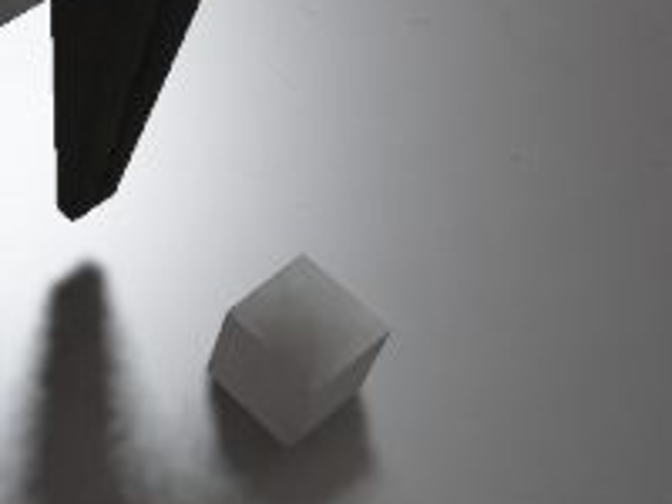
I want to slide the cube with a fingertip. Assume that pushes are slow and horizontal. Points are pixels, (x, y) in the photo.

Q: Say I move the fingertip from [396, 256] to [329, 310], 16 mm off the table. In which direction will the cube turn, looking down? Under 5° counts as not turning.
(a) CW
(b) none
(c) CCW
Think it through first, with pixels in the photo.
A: In the photo, it goes mostly left.
The center of mass is at [295, 350]. Projected to the push's height, it's at [303, 331].
The push's line passes through the center of mass.
Pushing left, through the center of mass, slides it with almost no turn.
Answer: b
